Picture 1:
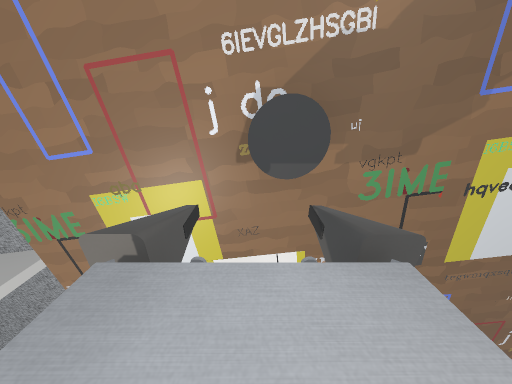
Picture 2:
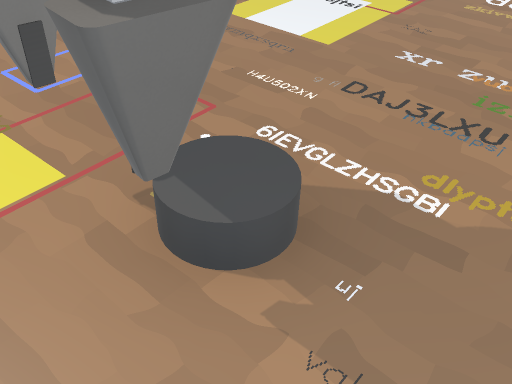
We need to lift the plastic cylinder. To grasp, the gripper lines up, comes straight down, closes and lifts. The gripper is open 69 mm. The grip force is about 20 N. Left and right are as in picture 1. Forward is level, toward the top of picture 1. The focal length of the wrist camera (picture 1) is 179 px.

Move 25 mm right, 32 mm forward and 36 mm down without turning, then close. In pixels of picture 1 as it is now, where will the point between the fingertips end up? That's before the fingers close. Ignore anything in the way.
(286, 149)

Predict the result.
It's held firmly, and lifts cleanly.

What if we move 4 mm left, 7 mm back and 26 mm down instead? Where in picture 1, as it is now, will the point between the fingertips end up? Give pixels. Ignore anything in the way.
(249, 202)

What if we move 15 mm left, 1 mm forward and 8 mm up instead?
(229, 215)

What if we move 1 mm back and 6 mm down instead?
(254, 207)

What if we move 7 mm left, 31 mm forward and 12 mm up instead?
(239, 168)
